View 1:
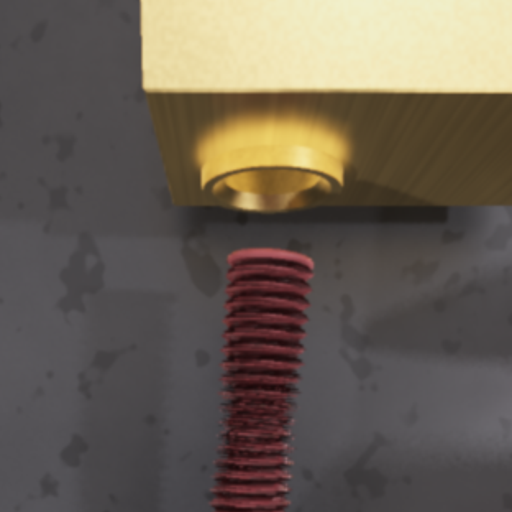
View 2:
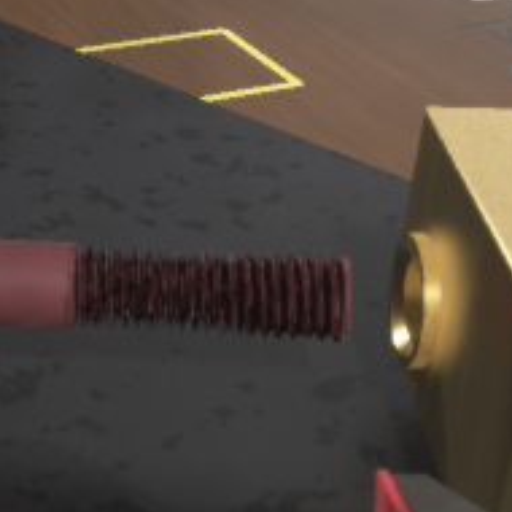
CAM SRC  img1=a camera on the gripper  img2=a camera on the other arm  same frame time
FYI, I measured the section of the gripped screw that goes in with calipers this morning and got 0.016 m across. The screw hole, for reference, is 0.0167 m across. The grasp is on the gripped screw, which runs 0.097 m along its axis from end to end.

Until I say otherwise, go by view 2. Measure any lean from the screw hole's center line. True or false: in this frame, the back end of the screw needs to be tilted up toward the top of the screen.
False
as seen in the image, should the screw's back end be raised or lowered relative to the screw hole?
it should be lowered.
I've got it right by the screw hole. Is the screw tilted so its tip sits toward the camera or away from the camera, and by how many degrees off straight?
Tip toward the camera, 4.1°
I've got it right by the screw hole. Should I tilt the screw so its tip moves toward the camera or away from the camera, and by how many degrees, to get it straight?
Tip away from the camera, 4.1°
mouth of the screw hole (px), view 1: (271, 191)
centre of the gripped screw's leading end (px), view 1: (270, 259)
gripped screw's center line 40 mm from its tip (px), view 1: (251, 484)
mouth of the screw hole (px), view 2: (405, 300)
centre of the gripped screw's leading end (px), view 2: (345, 299)
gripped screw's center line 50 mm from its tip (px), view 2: (69, 285)
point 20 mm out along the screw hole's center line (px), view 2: (296, 299)
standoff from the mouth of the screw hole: 11 mm
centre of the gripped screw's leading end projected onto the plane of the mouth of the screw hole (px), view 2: (405, 300)
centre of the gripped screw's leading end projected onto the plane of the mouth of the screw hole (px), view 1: (271, 191)
